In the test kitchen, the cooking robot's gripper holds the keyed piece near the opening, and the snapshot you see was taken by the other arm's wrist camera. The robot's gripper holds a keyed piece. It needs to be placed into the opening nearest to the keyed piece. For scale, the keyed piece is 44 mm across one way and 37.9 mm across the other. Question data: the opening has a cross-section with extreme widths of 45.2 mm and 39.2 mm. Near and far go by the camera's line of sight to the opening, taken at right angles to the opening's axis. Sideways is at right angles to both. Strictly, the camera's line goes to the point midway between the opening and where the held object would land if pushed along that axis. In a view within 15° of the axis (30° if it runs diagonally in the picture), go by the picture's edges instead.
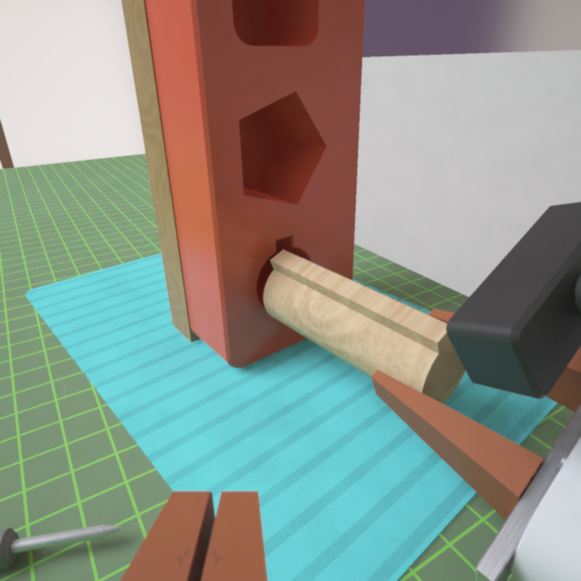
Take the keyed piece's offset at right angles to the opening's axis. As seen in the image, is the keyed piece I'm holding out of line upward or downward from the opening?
downward
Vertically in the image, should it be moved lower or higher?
Higher
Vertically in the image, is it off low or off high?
Low
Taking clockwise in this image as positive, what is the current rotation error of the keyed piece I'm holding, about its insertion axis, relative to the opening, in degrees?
-21°
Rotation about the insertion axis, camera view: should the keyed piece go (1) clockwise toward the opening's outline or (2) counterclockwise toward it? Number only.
1
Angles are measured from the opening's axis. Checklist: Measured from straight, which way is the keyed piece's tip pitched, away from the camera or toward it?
The tip is pitched 4° toward the camera.
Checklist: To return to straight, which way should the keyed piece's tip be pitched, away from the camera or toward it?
The tip should be pitched 4° away from the camera.
